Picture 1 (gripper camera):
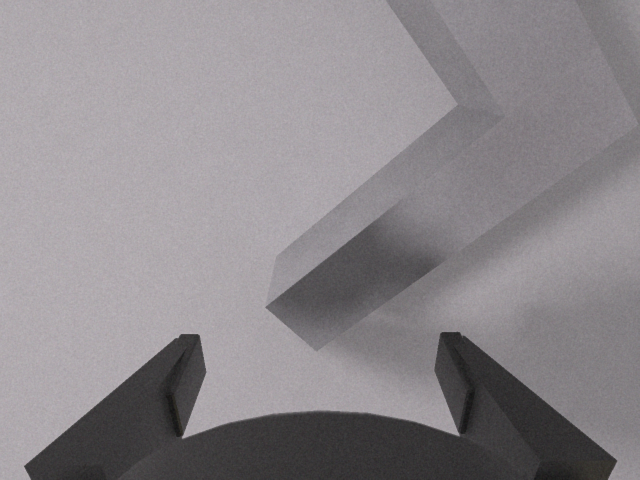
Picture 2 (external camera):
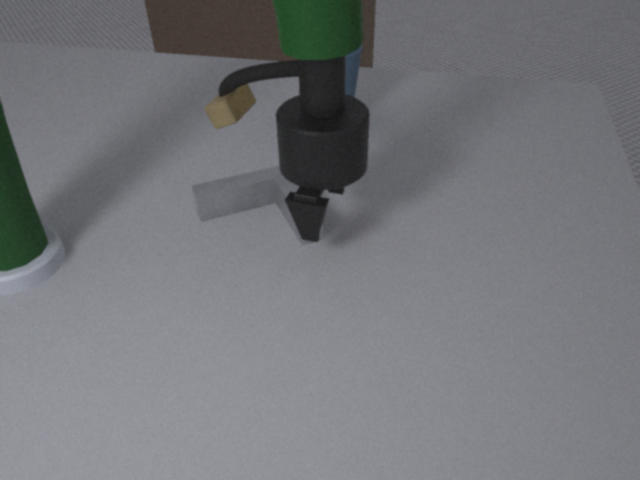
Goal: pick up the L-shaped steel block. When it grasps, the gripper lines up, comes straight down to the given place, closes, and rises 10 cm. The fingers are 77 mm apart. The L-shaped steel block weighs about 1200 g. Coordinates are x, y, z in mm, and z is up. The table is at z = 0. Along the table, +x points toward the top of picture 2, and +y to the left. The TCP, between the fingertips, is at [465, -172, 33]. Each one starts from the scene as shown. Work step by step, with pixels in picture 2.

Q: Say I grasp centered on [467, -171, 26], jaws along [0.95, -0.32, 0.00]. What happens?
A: Open fingertips: [310, 241] and [334, 198]
Their height above the table: 26 mm
Way in: clear.
The fingers overlap it by 9 mm from their tips.
They meet a corner or a slope.
That's too steep for friction to hold.
Answer: It slips out as the fingers close.

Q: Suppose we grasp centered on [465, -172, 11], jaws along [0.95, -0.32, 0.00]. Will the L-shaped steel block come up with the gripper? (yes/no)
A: Open fingertips: [312, 253] and [335, 210]
Their height above the table: 11 mm
Way in: clear.
The fingers overlap it by 23 mm from their tips.
They meet a corner or a slope.
That's too steep for friction to hold.
Answer: no

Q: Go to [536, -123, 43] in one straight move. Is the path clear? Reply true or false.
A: Path of the gripper's tip: [324, 214] to [279, 169]
Height above the table: 33 mm to 43 mm
Nothing is in the way.
Answer: true

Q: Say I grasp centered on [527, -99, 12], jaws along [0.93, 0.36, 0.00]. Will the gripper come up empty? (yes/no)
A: Open fingertips: [250, 180] and [269, 216]
Their height above the table: 12 mm
Way in: clear.
The fingers overlap it by 23 mm from their tips.
Width at the pads: 23 mm
Once gripped, the pads press on it head-on.
Weight: about 1200 g
Center of mass: [266, 199], 24 mm horizontally from the middle of where it's gripped
The pads can hold that.
Answer: no
